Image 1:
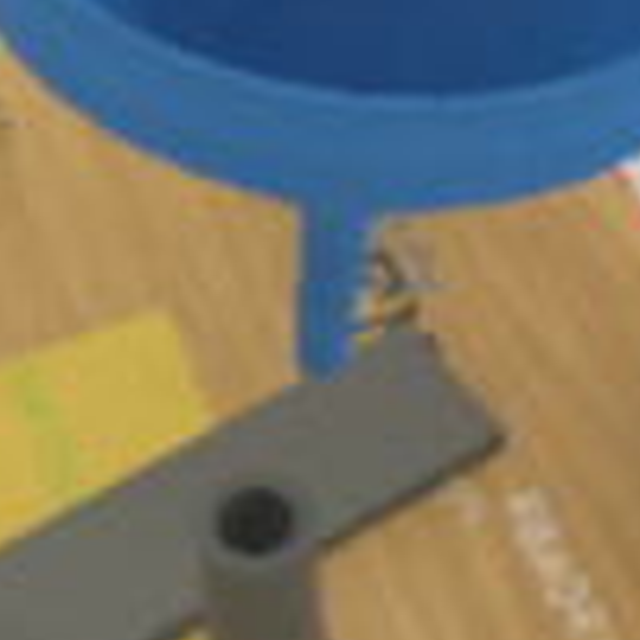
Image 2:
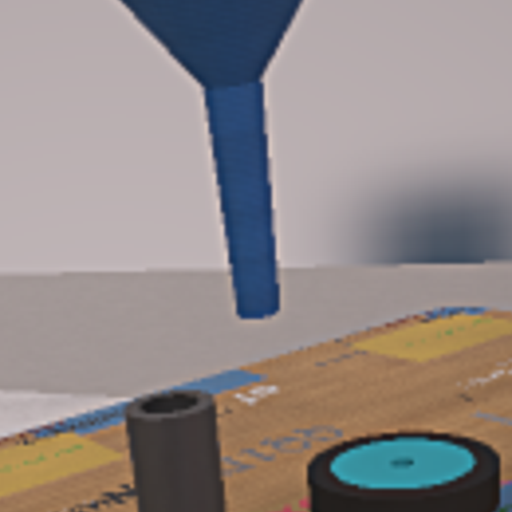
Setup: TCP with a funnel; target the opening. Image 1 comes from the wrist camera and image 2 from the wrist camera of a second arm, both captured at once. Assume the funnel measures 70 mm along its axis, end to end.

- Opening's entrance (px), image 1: (255, 521)
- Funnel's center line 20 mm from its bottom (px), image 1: (334, 226)
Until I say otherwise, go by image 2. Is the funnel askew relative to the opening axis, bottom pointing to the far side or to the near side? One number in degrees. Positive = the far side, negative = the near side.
6
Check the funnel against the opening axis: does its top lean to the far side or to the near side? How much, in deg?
6° to the near side
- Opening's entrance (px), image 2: (169, 403)
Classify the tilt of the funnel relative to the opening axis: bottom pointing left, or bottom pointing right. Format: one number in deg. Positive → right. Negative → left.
2
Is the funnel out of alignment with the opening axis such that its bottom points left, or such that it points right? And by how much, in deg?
2° right
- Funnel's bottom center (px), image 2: (258, 311)
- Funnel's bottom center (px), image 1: (320, 356)
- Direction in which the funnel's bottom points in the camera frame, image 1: [-0.08, 0.54, 0.84]
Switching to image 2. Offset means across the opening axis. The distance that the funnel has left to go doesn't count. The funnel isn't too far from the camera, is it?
No, it isn't.
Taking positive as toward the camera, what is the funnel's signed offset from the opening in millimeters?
+4.3 mm
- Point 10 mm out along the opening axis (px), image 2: (159, 325)
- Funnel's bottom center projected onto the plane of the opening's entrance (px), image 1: (323, 424)
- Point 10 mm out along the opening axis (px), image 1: (248, 461)
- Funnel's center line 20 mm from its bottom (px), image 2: (238, 133)
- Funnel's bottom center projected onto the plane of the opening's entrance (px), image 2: (266, 402)
